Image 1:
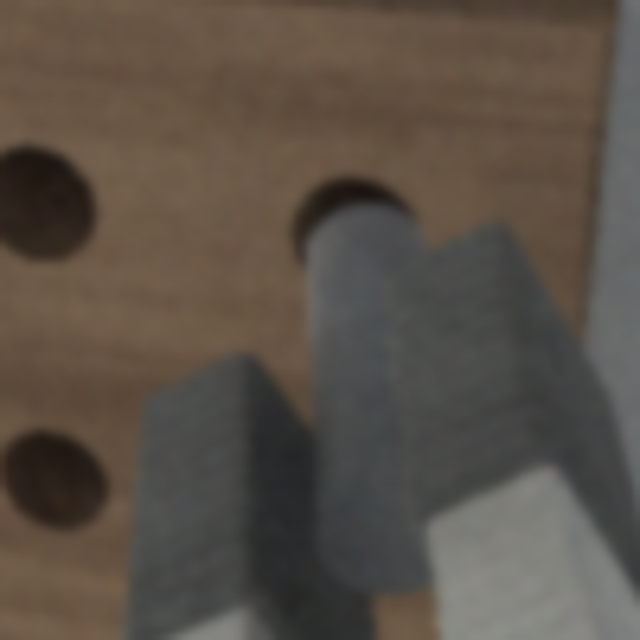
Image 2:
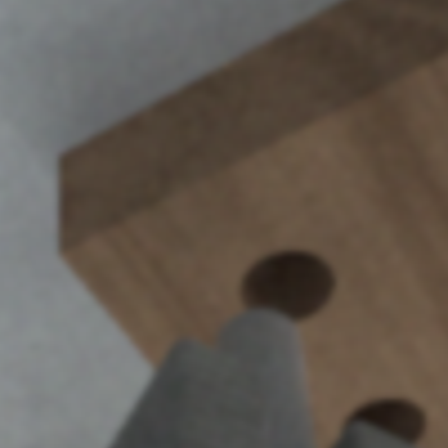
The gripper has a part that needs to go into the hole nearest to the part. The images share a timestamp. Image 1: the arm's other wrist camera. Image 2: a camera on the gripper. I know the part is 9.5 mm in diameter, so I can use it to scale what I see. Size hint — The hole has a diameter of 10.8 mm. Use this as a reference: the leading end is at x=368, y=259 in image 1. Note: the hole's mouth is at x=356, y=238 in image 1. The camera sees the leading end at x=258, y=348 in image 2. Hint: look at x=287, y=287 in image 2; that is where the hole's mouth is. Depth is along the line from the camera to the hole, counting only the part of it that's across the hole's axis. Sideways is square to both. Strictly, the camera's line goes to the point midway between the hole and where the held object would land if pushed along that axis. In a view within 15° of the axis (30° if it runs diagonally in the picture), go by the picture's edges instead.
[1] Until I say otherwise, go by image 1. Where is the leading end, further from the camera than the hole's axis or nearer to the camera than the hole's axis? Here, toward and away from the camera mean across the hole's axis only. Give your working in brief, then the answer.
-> Image 1: leading end at x=368, y=259, hole at x=356, y=238
Image 2: leading end at x=258, y=348, hole at x=287, y=287
Let g be the gap along the axis, d the offset away from image 1's camera, and s the offset to the right in image 1
s ≈ 1.6 mm
In image 1 it looks 1.0 mm out along the axis: 0.45 g + 0.89 d - 0.01 s = 1.0
In image 2 it looks 5.7 mm out along the axis: 0.66 g + 0.03 d - 0.75 s = 5.7
Solving: g = 10.6 mm, d = -4.2 mm
Answer: nearer
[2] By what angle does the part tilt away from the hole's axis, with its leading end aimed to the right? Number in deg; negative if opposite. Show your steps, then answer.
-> Leading end at x=368, y=259
30 mm back along its center line: x=388, y=491
If it were straight, that would be at x=275, y=457
The difference has a component of 117.5 px to the right
At about 15.6 px/mm, that's 117.5 / 15.6 = 7.5 mm
Its tail end leans asin(7.5 / 30) = 14° that way, so its leading end points to the left
Answer: -14
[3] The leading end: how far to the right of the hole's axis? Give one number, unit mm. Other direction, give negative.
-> 1.6
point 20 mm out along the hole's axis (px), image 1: x=300, y=350
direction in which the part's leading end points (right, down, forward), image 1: [0.03, -0.60, 0.80]
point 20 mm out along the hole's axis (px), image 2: x=308, y=414
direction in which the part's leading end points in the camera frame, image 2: [0.03, -0.60, 0.80]
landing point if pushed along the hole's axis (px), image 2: x=248, y=283
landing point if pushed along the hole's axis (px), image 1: x=394, y=203
